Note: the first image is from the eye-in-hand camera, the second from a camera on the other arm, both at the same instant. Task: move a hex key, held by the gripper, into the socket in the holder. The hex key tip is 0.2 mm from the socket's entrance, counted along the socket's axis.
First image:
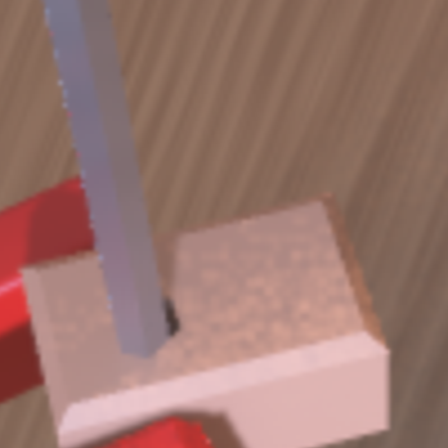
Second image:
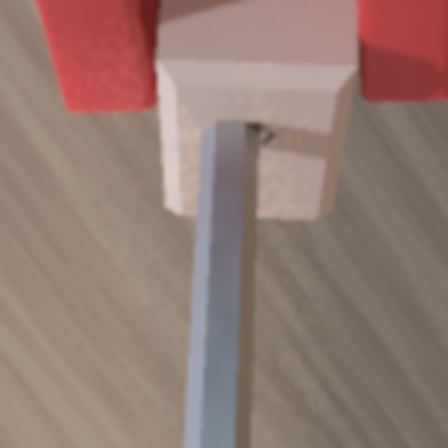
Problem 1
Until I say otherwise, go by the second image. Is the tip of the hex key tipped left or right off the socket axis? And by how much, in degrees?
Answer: 0°
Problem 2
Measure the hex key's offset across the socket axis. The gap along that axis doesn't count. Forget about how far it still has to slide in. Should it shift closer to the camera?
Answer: No
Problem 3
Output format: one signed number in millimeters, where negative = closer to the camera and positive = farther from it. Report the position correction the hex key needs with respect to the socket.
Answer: 0.9
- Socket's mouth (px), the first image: (149, 321)
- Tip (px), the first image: (142, 334)
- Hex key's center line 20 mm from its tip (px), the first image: (117, 212)
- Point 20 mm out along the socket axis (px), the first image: (131, 196)
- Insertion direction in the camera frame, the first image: [0.09, 0.67, 0.74]
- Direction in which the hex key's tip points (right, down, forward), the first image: [0.12, 0.67, 0.74]
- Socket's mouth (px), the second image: (244, 134)
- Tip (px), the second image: (230, 131)
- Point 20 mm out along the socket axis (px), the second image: (235, 374)
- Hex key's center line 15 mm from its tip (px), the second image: (223, 306)
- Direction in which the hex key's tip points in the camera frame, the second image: [0.00, -0.84, 0.54]
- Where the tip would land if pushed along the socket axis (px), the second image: (230, 129)
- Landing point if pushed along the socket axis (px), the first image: (142, 335)
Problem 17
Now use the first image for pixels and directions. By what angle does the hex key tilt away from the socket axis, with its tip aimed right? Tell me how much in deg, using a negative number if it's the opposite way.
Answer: 1
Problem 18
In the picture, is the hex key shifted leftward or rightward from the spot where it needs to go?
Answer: It's shifted leftward.
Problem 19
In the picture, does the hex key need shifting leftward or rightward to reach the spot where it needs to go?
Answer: It needs shifting rightward.
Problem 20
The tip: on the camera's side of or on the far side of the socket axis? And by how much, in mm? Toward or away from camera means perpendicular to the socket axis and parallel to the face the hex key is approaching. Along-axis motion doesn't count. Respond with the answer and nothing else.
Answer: 1.2 mm to the camera's side
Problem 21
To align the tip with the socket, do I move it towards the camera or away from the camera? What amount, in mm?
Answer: 1.2 mm away
